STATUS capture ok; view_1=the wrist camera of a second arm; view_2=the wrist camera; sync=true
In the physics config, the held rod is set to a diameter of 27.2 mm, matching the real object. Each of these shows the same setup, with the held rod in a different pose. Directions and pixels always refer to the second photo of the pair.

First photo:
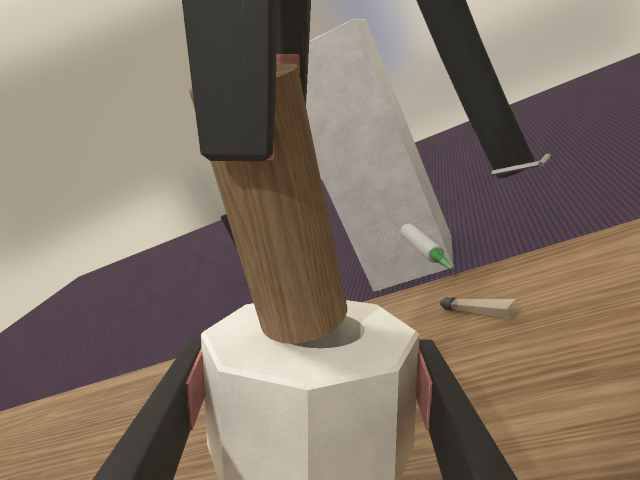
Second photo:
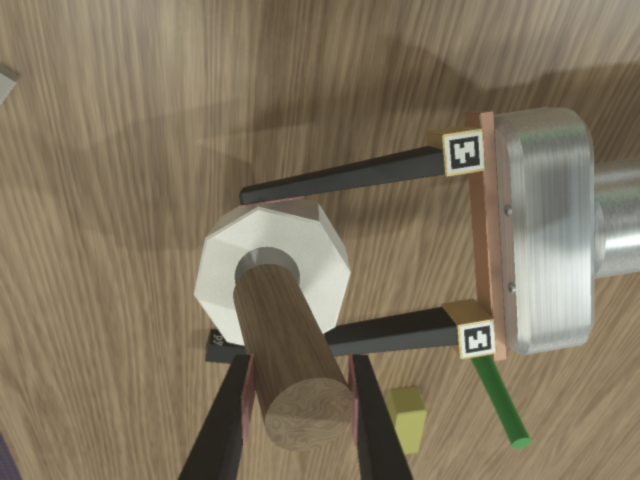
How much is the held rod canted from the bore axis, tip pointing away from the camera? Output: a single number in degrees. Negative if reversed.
-5.3

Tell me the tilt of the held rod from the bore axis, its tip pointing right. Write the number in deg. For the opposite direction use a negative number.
-16.8

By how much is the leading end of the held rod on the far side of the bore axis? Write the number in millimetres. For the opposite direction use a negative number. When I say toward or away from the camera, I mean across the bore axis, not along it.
5.0

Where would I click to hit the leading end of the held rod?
(266, 293)

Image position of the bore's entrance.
(267, 278)

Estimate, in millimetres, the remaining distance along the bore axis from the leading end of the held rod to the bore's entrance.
4.3 mm

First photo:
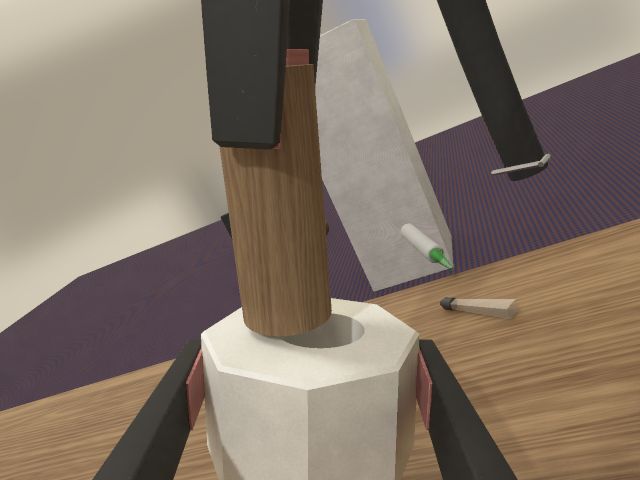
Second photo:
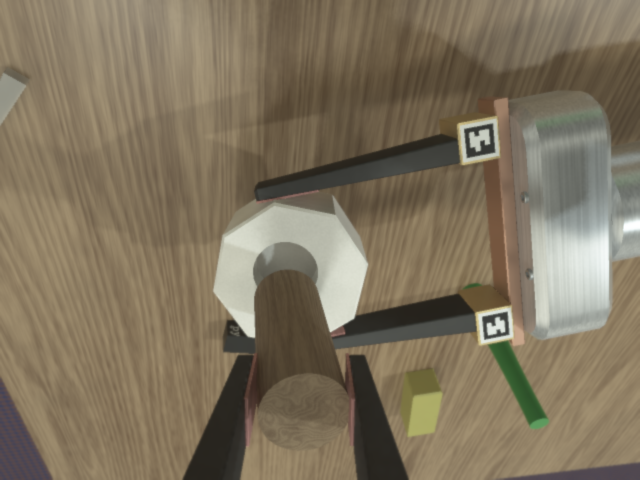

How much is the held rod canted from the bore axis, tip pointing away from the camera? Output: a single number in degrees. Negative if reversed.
-2.2

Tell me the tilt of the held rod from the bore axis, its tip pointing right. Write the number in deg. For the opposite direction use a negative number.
-7.2

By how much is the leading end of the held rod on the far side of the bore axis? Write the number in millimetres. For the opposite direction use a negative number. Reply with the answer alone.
9.9

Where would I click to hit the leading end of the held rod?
(286, 299)

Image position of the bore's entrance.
(285, 272)

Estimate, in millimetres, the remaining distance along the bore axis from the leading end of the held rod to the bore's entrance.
4.5 mm

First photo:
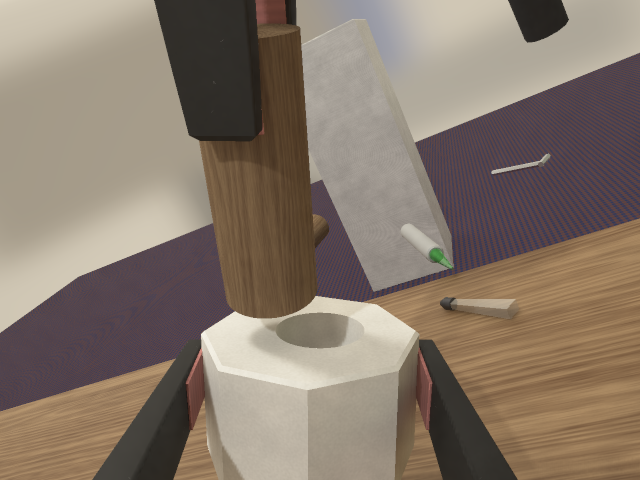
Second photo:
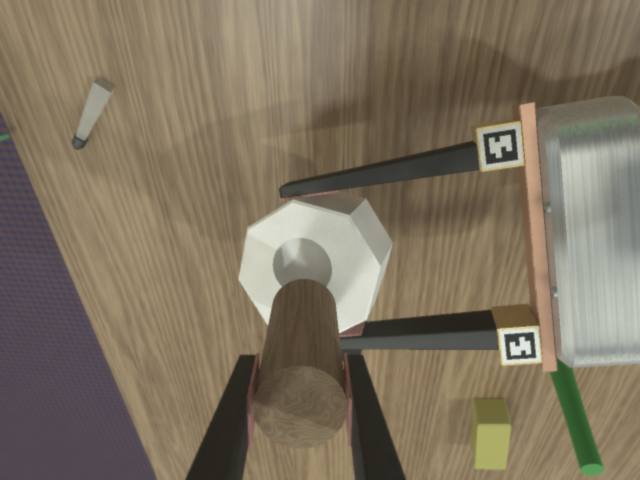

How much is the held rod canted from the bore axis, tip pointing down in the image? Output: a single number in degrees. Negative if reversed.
-0.2

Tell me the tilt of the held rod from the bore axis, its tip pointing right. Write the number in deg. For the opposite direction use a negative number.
-16.1

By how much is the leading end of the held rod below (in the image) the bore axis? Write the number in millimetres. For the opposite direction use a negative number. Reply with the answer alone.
13.7

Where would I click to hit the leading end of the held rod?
(304, 309)

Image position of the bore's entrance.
(301, 267)

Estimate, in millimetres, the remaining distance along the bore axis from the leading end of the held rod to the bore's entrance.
13.4 mm

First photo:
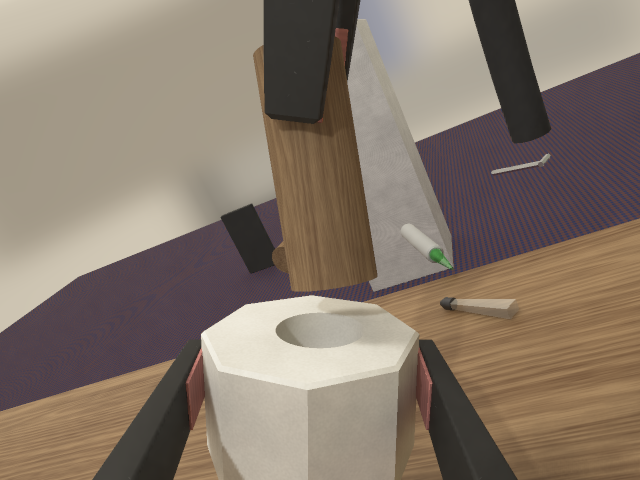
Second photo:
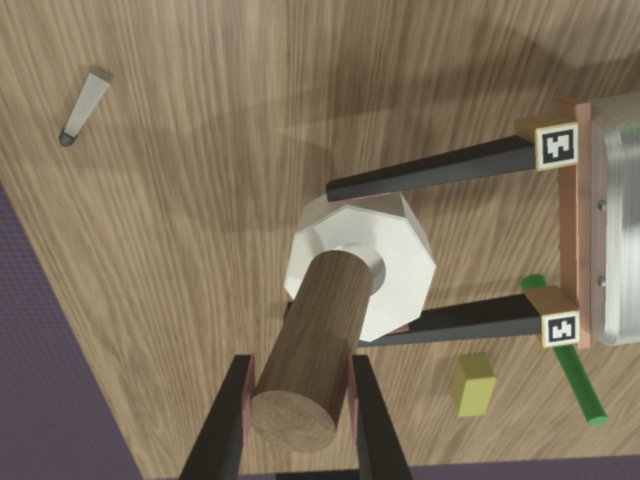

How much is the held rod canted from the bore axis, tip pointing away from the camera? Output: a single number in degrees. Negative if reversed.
-11.5

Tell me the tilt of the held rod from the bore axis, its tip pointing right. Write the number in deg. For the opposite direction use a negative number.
8.7

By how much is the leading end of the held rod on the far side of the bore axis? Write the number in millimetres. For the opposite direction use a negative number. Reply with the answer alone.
-3.3

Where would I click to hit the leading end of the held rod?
(340, 277)

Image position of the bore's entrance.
(354, 271)

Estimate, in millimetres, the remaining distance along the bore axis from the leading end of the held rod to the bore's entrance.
13.4 mm
